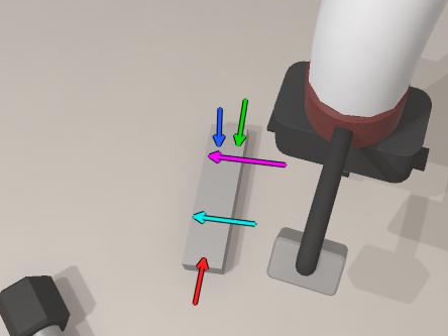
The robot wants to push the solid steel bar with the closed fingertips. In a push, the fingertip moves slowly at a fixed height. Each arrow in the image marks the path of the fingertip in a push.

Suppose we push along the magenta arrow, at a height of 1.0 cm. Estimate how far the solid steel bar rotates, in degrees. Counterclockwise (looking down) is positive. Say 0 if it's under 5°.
30
